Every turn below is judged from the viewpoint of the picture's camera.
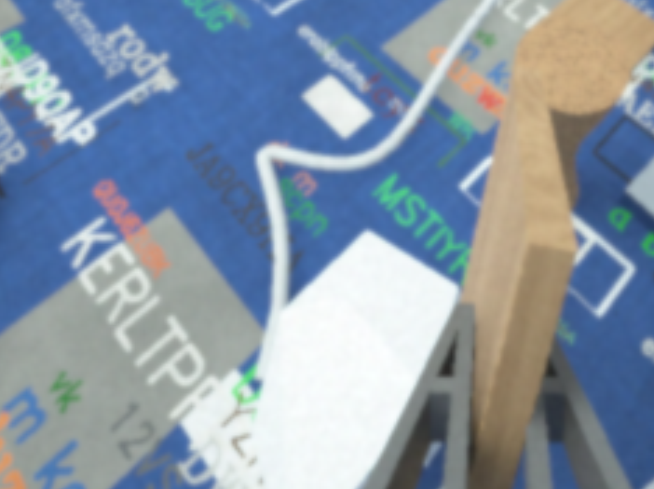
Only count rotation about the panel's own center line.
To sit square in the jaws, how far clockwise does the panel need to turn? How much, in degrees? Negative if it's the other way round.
-12
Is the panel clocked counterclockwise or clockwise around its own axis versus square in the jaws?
clockwise
